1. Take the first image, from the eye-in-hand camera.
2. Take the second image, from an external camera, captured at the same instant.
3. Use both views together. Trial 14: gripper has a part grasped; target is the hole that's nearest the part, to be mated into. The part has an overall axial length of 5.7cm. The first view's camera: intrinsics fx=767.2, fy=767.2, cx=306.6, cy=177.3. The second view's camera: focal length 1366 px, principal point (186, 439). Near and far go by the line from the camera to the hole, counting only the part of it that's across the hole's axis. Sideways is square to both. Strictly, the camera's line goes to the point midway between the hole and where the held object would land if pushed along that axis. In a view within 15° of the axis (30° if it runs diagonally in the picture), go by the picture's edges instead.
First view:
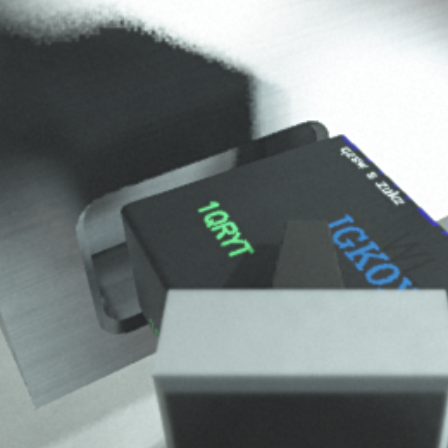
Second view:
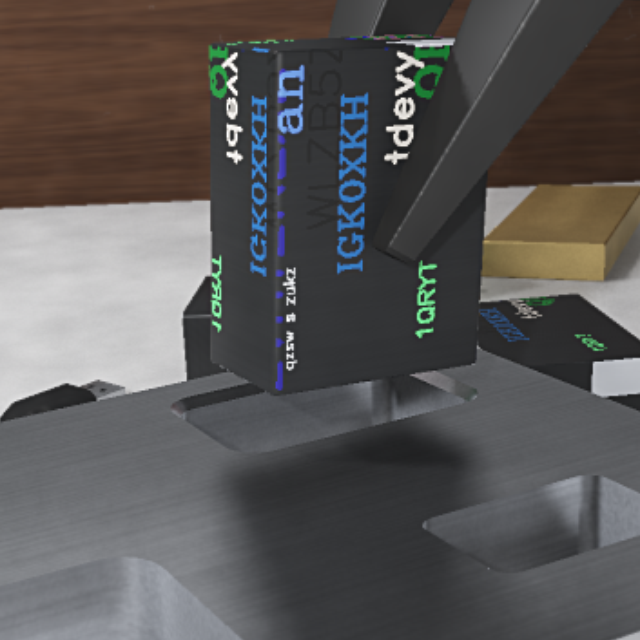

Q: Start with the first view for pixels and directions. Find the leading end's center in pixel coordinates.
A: (243, 220)
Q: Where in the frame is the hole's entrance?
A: (217, 227)
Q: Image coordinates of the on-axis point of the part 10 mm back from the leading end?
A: (268, 252)
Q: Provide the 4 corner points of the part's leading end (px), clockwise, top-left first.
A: (118, 204), (345, 130), (342, 232), (139, 310)
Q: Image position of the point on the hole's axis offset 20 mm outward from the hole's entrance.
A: (269, 289)
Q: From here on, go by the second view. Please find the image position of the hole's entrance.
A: (322, 399)
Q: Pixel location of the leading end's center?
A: (343, 362)
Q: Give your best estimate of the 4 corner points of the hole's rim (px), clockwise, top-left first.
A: (172, 404), (386, 355), (477, 395), (247, 452)
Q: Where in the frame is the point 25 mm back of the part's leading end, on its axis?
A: (346, 229)
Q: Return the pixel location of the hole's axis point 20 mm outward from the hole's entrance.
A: (318, 300)
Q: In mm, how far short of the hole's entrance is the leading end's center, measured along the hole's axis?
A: 10.1 mm
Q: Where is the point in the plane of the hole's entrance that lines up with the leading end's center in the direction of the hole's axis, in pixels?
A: (344, 413)
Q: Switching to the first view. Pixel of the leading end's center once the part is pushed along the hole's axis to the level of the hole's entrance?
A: (217, 190)
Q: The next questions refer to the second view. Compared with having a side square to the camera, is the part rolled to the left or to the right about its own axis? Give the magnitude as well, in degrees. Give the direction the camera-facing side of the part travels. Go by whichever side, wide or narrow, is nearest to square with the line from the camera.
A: 32° right
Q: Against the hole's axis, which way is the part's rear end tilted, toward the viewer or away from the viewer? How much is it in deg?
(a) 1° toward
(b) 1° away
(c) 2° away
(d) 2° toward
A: c
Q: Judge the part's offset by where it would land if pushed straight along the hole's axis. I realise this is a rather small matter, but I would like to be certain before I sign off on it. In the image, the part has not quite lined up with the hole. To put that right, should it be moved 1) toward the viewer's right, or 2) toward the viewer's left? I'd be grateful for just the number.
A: 2
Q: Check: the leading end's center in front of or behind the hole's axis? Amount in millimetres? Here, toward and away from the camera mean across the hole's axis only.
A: 8.2 mm in front
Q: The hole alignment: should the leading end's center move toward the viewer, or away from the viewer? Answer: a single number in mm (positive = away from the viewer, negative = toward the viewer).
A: 8.2
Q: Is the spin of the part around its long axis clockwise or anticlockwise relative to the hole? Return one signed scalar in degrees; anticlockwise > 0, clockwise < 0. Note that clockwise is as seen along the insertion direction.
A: 0
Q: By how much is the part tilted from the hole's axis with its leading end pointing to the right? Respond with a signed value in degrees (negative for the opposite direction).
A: -3
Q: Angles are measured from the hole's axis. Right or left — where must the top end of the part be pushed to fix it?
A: It must be pushed to the left.
